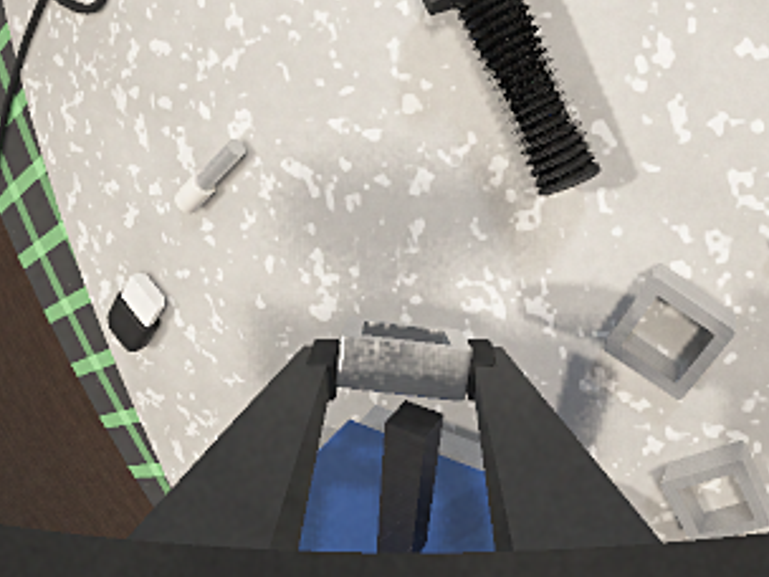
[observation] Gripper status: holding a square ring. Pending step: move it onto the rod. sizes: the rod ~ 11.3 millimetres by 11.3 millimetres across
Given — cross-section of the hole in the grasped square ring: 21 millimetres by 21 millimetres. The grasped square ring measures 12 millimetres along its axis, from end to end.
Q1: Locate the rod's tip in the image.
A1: (414, 418)

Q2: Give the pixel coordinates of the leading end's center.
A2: (399, 379)

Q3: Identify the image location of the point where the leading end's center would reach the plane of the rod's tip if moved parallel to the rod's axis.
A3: (396, 413)

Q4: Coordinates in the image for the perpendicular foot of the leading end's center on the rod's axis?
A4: (418, 384)

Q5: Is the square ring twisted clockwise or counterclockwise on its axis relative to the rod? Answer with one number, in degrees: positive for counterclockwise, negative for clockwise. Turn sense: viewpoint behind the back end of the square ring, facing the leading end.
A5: 27

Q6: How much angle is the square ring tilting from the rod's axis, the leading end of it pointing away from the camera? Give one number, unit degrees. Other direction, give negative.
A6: -22

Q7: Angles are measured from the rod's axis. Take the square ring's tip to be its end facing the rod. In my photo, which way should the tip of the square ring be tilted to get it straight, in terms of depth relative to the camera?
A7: Away from the camera

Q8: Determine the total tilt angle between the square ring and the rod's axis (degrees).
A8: 22
